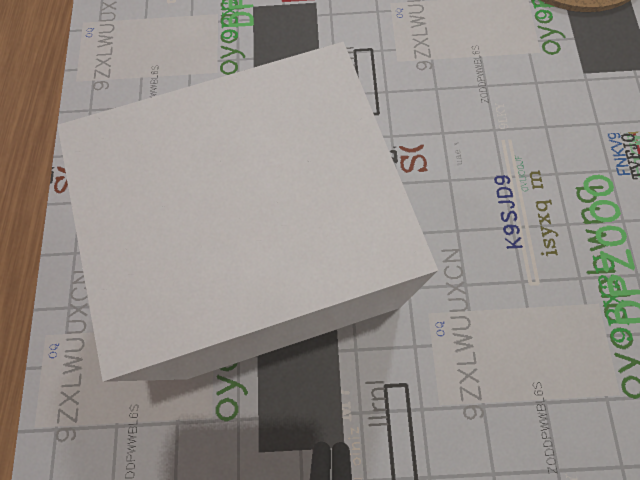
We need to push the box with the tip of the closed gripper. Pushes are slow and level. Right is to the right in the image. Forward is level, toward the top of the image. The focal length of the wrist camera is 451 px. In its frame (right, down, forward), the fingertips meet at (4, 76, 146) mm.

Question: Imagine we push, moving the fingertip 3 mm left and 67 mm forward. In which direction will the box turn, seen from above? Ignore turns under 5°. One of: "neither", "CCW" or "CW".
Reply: CCW
